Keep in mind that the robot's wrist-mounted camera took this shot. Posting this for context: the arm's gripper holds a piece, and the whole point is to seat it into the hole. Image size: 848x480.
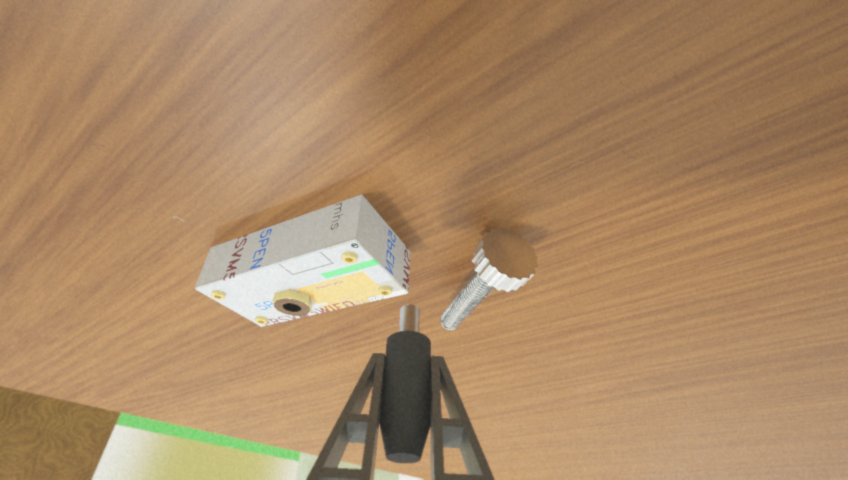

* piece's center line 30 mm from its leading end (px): [405, 414]
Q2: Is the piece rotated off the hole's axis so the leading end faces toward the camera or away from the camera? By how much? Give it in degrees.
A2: away, 6°
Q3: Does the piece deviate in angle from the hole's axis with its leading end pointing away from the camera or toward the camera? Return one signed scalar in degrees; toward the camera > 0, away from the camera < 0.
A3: -6
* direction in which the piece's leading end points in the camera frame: [0.04, -0.74, 0.67]
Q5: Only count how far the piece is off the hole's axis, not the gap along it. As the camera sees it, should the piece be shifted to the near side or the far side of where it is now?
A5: the far side
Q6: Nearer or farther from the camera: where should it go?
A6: farther
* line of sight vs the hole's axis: 64°
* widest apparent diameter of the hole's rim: 19 px
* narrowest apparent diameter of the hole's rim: 8 px
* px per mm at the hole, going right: 3.1
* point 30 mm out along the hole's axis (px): [270, 399]
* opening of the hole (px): [291, 307]
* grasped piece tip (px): [410, 307]
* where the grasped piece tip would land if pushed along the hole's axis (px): [411, 282]
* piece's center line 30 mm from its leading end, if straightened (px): [405, 419]
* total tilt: 7°
